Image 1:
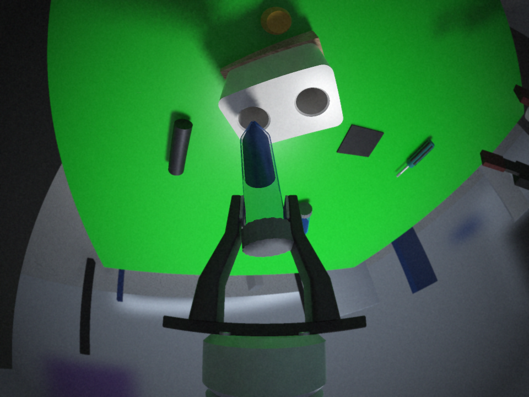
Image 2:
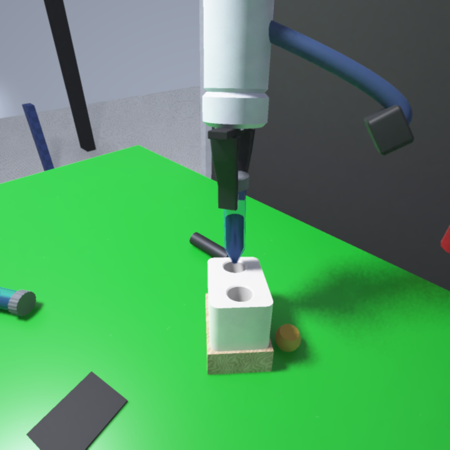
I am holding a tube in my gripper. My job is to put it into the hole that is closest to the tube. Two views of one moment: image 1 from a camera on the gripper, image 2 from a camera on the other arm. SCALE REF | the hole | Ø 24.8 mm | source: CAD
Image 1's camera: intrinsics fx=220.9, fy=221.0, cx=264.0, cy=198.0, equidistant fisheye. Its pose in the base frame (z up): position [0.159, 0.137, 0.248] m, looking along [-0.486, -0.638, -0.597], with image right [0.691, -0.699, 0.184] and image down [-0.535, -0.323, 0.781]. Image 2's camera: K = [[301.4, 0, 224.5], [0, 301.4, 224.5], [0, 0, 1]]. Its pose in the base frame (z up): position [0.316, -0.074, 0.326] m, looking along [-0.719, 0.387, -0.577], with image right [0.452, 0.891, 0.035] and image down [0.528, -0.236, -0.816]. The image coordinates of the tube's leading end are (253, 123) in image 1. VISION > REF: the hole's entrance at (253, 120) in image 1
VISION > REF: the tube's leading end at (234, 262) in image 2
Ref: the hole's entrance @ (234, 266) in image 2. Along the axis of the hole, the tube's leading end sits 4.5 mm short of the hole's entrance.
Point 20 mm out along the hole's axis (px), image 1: (252, 136)
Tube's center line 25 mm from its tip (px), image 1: (255, 144)
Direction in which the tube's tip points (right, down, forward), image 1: [-0.11, -0.84, 0.54]
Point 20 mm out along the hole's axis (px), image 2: (235, 250)
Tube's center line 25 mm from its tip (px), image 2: (234, 243)
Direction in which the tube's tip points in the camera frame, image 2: [0.02, 0.87, 0.50]
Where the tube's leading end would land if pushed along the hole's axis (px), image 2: (234, 266)
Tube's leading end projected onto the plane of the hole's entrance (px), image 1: (253, 120)
